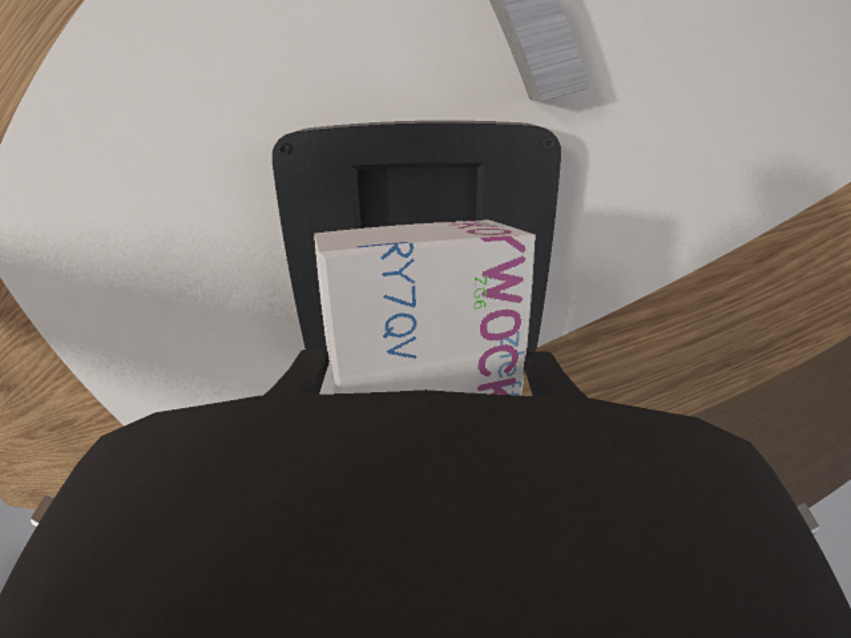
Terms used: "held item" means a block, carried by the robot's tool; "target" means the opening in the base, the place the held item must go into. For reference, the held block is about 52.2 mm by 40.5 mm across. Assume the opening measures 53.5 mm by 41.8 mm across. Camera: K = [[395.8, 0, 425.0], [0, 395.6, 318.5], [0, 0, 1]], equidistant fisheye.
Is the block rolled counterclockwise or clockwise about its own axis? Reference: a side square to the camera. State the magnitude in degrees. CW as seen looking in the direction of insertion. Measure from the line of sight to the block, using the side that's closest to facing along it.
Clockwise, 29 deg
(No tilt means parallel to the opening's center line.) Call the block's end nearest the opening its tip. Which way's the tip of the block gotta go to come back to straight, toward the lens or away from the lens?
Toward
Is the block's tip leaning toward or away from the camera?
It's leaning away from the camera.
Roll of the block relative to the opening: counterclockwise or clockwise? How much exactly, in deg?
Clockwise, 1 deg
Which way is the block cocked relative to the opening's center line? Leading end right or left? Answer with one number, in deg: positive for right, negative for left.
-17
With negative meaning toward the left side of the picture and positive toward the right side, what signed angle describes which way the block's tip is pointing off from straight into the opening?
-17°
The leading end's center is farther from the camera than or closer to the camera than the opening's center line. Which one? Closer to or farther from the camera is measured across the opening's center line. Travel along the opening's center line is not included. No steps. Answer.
Farther
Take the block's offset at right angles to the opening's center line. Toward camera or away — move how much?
3 mm toward the camera.
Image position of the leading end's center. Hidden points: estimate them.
(409,331)
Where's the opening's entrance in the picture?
(418,241)
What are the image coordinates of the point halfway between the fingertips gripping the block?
(426,357)
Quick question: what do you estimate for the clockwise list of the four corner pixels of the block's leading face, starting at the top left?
(318,236), (483,223), (477,401), (342,427)
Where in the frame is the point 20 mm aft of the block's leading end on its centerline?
(435,369)
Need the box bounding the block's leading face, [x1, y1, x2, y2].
[318, 223, 483, 427]
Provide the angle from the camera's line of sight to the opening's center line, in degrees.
21 deg
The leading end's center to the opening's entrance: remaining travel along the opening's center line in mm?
55 mm
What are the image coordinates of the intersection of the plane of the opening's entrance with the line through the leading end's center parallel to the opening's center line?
(415,247)
